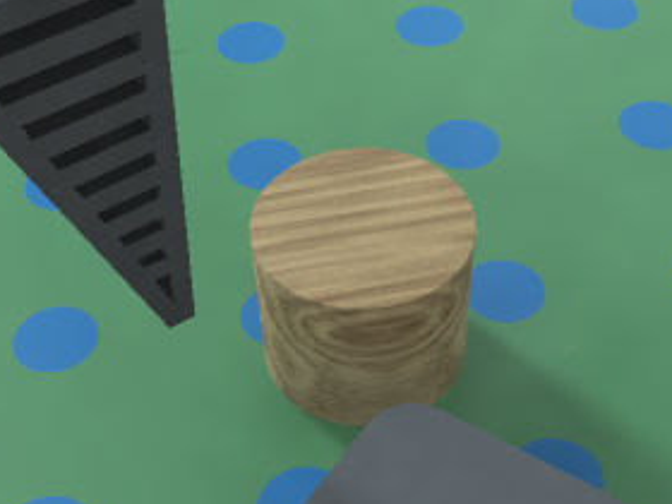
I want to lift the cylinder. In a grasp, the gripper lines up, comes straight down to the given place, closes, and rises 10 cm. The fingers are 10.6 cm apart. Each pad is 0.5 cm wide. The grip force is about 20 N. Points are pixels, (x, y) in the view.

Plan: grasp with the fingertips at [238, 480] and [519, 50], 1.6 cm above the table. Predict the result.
It's held firmly, and lifts cleanly.
